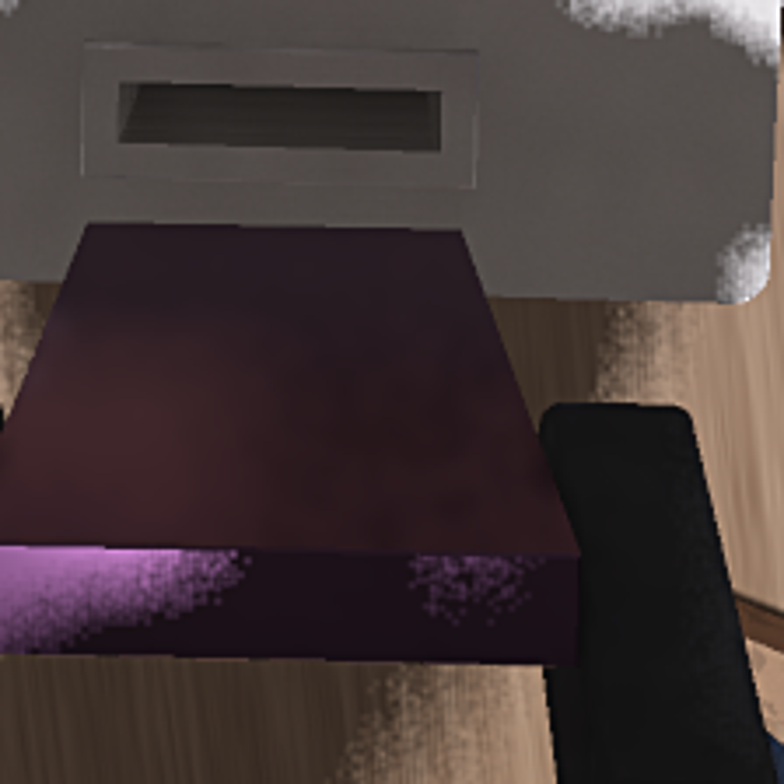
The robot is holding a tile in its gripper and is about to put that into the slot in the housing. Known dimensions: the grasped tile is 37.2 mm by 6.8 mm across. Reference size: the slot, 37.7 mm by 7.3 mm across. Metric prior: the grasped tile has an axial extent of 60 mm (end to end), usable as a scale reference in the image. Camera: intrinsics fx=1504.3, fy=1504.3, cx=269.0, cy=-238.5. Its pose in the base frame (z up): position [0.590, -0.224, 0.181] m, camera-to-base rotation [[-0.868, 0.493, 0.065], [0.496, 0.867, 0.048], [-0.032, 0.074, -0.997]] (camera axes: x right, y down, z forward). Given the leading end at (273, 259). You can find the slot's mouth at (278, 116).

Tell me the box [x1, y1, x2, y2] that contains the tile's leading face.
[86, 221, 461, 297]
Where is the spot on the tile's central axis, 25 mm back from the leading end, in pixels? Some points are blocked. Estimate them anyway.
(271, 362)
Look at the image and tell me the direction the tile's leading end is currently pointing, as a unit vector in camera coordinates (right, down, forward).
[0.01, -0.01, 1.00]
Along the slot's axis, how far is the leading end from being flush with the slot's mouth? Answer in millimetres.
26.2 mm
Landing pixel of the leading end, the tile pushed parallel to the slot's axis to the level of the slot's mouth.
(280, 168)
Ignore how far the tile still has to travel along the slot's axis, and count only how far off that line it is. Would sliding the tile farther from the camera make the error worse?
Yes
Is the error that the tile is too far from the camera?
Yes
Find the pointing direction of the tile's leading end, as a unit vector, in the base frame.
[0.05, 0.04, -1.00]
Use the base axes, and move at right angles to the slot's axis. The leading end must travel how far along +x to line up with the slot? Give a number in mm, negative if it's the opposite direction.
-2.9
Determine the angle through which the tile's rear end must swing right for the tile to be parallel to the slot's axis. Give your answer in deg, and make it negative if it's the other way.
-1
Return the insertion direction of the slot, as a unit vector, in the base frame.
[0.00, 0.00, -1.00]
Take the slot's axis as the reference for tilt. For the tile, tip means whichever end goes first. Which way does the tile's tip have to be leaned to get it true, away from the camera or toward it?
Toward
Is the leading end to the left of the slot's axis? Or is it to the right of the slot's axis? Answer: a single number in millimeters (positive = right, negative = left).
0.6
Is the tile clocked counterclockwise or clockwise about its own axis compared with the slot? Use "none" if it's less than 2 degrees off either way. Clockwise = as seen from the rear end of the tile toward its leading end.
none
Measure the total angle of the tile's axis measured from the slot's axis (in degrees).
4
